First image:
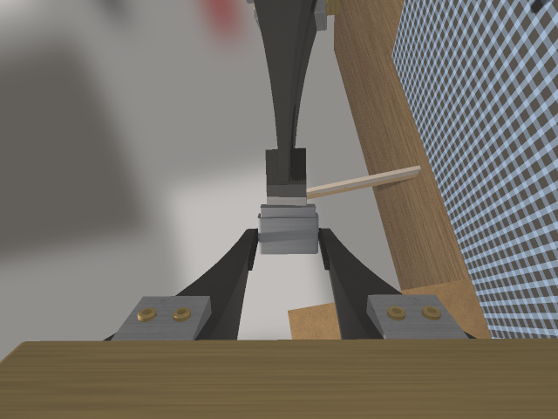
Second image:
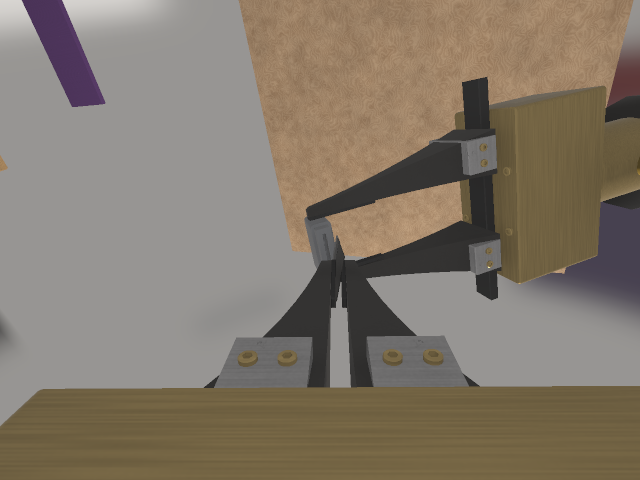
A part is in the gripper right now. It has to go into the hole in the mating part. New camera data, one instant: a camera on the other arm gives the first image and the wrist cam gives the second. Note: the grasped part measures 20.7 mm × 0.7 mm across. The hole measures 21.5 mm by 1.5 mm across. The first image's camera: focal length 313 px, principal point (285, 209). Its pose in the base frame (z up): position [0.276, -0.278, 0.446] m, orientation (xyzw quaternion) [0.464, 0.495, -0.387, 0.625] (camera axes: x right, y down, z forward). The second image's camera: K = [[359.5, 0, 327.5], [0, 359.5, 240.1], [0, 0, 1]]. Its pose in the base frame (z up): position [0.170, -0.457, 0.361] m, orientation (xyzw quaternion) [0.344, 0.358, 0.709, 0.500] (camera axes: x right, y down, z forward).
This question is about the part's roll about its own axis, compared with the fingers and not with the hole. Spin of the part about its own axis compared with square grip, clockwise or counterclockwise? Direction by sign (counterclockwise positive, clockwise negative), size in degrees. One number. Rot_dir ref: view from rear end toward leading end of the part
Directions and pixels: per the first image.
-10.1

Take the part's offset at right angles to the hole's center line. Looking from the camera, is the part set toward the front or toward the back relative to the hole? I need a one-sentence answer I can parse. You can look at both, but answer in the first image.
It is set toward the front.

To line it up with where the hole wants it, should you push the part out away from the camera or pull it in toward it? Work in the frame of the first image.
Push out

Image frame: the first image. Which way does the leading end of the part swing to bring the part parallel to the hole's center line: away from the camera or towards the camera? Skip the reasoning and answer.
Away

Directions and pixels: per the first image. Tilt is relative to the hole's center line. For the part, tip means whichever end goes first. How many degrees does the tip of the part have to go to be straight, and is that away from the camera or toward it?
8.7°, away from the camera

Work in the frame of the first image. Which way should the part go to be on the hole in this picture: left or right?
right

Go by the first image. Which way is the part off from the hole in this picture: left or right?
left

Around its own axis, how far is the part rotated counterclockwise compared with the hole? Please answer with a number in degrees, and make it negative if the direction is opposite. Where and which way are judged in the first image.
-20.1
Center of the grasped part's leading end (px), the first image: (286, 205)
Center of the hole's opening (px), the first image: (288, 205)
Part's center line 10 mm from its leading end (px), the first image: (286, 184)
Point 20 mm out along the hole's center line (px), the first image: (287, 165)
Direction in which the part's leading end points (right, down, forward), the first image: [0.02, 0.99, 0.12]
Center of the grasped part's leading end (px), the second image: (333, 255)
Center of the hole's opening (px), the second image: (328, 254)
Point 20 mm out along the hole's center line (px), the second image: (339, 269)
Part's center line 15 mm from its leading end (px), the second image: (337, 267)
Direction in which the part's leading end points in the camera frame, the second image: [-0.09, -0.33, 0.94]
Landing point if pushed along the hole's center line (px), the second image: (333, 254)
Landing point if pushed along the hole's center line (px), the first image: (286, 206)
